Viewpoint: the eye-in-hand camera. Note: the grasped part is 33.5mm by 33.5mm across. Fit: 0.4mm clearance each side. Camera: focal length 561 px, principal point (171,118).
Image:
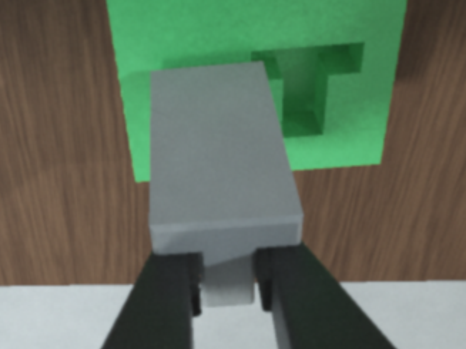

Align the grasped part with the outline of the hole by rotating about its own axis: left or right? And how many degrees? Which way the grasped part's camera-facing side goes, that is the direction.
0°

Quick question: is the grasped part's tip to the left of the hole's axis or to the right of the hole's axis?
Left

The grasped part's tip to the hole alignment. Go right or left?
Right

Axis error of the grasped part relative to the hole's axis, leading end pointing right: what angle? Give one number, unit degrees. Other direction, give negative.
1

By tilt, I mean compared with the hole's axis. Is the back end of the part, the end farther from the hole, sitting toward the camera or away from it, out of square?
Away from it
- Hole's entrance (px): (304,94)
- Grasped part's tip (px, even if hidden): (208,107)
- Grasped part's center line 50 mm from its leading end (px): (223,232)
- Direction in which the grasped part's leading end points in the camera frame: [-0.03, -0.64, 0.77]
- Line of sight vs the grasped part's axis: 39°
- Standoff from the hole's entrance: 2.9 mm
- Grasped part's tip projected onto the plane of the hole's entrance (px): (207,102)
